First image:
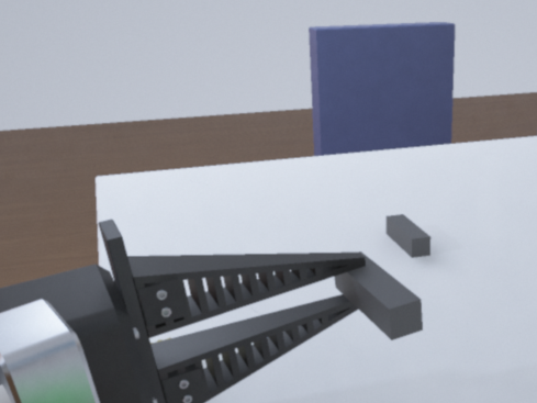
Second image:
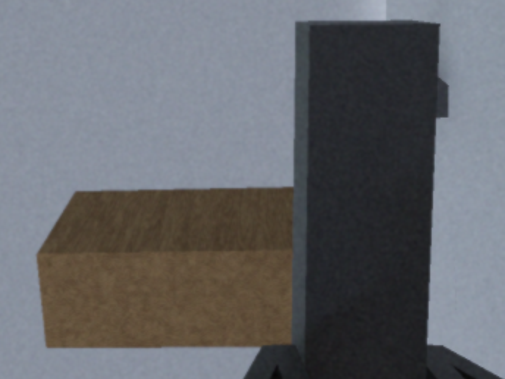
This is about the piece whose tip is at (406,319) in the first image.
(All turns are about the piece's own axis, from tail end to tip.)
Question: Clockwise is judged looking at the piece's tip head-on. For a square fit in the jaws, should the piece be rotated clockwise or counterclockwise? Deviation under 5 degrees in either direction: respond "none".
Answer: none
